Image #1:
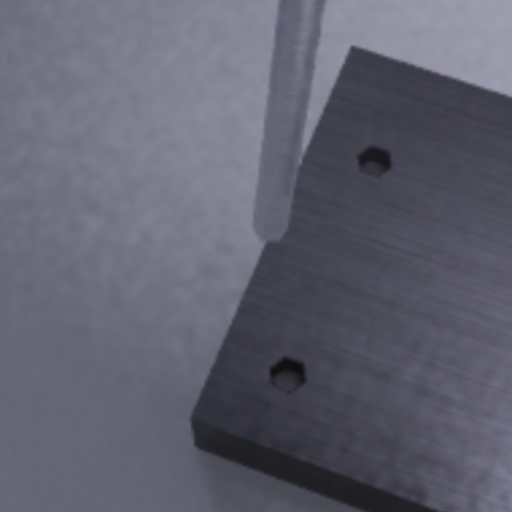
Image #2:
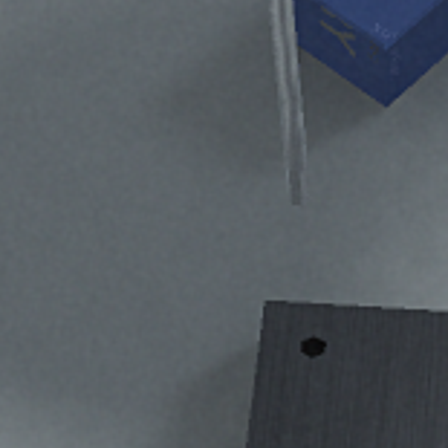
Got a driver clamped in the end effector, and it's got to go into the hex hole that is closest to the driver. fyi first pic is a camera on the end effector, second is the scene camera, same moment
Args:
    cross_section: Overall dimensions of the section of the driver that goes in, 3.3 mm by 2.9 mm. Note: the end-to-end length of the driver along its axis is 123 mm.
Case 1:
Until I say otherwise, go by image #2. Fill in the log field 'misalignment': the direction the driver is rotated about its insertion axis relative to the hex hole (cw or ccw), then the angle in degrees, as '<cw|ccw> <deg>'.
ccw 22

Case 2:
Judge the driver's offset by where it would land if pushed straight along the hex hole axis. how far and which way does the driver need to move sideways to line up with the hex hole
1 mm right

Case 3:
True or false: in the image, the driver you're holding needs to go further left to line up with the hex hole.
False

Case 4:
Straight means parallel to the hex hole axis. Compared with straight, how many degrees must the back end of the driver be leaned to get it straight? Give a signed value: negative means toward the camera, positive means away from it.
+4°

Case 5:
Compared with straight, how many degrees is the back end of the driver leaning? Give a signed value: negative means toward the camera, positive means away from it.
-4°

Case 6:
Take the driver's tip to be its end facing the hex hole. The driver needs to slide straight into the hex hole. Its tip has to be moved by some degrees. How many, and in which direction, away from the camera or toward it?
4 degrees, toward the camera.

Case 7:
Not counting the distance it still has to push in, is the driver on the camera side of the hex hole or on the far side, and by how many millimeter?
On the far side, 1 mm.

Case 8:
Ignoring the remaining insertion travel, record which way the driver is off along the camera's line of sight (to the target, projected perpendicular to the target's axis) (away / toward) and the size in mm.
Away, 1 mm

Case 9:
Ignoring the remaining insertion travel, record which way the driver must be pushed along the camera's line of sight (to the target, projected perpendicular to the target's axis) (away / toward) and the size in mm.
Toward, 1 mm
